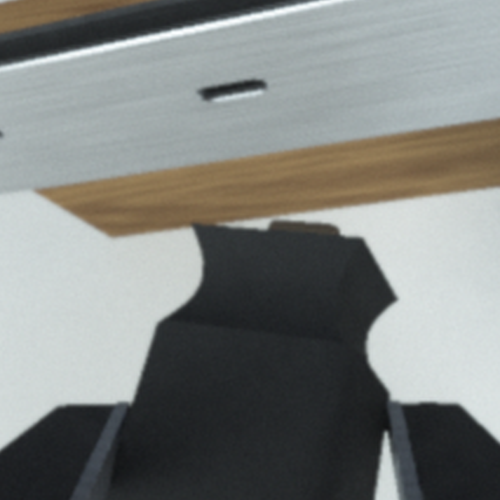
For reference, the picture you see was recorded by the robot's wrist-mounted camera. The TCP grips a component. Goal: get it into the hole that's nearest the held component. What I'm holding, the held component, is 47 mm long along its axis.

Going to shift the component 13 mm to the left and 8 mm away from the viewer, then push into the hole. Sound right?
No. Tilt the component's tail end 13.1° to the right and 3.5° away from the viewer, pivoting on its tip. Then make that move, and guide it straight in.

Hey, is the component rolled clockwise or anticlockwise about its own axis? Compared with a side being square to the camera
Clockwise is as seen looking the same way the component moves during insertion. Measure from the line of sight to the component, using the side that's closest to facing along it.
anticlockwise

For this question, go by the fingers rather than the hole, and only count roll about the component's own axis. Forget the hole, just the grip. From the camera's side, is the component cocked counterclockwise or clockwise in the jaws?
counterclockwise

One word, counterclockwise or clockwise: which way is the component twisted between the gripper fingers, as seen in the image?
counterclockwise
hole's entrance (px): (232, 90)
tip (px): (305, 225)
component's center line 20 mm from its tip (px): (275, 352)
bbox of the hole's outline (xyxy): [197, 80, 267, 100]
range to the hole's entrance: 16.3 cm
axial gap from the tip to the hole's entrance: 28 mm
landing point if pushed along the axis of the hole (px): (303, 69)
